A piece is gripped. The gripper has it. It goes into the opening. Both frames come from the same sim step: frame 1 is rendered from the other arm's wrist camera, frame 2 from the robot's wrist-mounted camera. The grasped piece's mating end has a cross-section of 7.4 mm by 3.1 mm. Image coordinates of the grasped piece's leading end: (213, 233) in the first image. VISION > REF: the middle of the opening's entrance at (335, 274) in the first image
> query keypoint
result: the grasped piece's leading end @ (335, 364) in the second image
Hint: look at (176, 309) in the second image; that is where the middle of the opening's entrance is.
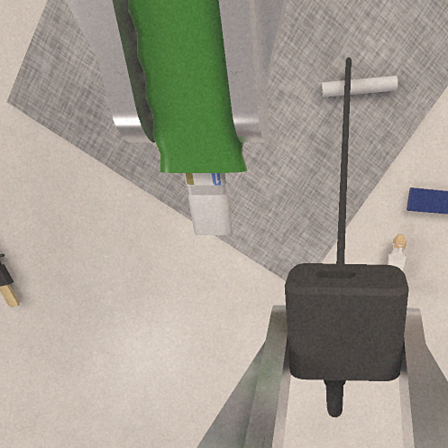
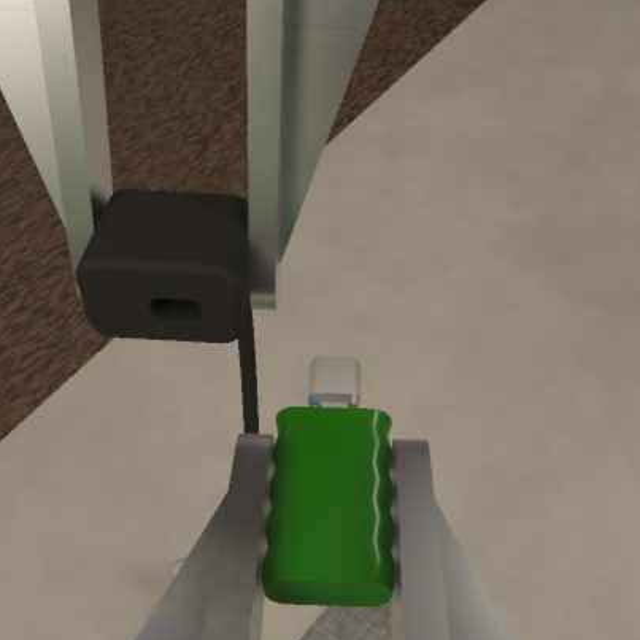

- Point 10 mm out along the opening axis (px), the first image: (335, 225)
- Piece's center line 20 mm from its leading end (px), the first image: (197, 122)
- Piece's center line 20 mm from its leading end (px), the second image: (332, 468)
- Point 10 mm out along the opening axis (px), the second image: (163, 351)
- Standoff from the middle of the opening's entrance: 7.0 mm
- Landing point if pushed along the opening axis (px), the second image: (337, 334)
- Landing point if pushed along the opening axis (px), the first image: (218, 266)

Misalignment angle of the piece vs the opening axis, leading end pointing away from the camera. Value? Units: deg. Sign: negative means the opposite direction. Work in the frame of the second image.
-2.3

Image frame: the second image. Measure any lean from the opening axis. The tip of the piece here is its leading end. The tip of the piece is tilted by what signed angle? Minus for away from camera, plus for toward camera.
+2.3°

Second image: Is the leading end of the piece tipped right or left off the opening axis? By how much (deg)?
1.5 degrees left

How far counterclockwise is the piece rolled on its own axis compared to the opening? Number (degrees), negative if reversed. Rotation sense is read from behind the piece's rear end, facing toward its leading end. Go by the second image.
0.6

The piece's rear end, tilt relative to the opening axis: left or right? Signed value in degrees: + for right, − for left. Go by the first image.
-0.6

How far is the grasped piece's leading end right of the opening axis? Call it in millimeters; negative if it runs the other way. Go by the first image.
-23.7

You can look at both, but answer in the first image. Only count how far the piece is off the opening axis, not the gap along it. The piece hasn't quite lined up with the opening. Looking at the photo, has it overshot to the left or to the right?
It has overshot to the left.

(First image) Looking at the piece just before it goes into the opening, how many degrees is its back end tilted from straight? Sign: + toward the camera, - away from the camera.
-2.7°

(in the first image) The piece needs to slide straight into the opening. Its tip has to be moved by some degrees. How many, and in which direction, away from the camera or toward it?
2.7 degrees, away from the camera.
